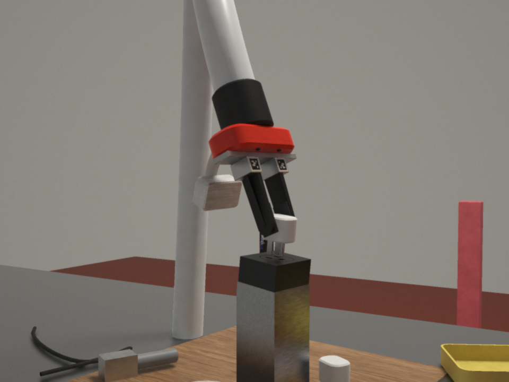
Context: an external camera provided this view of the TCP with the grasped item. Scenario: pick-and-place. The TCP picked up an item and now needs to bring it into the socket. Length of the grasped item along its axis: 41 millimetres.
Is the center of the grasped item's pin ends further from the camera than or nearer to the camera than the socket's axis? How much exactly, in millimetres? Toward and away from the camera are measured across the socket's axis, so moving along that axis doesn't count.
Unclear from this view: somewhere between 13.0 mm nearer and 8.0 mm further. I'd look again from closer, or from another side.
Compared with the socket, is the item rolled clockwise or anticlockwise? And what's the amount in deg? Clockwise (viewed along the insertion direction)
Can't tell exactly from this view: somewhere between 18° clockwise and 12° anticlockwise. I'd look again from closer, or from another side.
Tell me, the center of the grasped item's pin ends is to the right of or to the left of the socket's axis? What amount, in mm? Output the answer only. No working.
0.0 mm
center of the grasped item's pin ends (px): (277, 255)
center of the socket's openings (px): (276, 258)
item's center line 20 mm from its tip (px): (278, 236)
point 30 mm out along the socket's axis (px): (279, 229)
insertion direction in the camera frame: [-0.08, 0.99, 0.11]
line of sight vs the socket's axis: 78°
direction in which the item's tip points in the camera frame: [-0.08, 0.99, 0.11]
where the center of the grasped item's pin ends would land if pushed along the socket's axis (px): (276, 258)
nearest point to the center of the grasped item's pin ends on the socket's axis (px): (277, 255)
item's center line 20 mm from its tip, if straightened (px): (278, 236)
